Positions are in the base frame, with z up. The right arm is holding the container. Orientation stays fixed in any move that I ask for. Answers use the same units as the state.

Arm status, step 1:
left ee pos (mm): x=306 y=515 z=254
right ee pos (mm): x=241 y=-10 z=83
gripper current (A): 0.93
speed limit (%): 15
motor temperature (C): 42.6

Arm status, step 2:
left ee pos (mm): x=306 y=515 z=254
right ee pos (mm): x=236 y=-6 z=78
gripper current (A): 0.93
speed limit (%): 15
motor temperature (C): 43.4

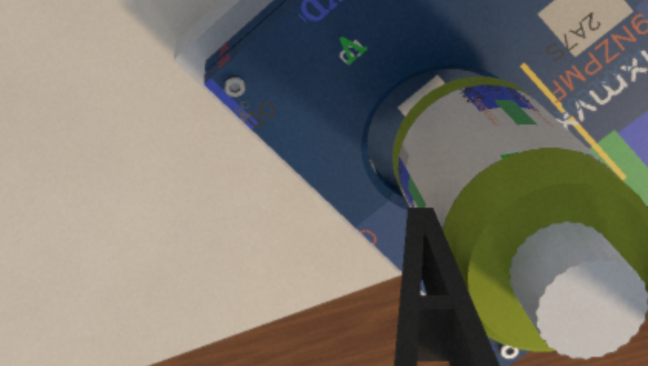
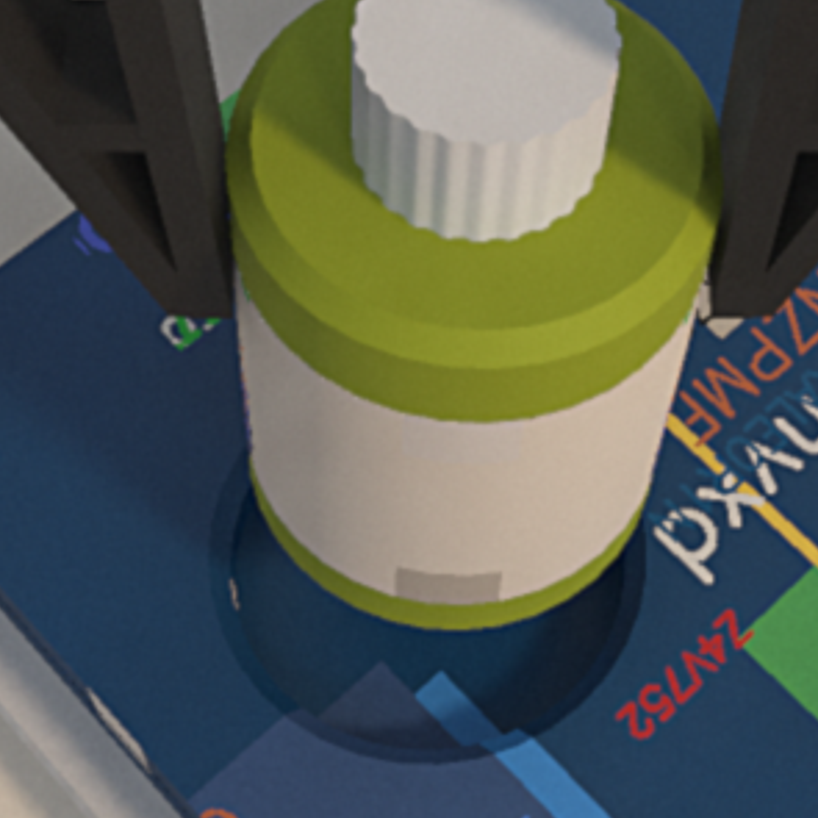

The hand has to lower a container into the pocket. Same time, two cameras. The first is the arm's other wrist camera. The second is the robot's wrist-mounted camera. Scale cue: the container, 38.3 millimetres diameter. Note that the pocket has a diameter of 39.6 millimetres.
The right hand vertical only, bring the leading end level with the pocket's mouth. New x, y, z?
x=236 y=-6 z=66

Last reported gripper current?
0.93 A

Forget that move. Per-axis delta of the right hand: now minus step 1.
x=-5 y=4 z=-5
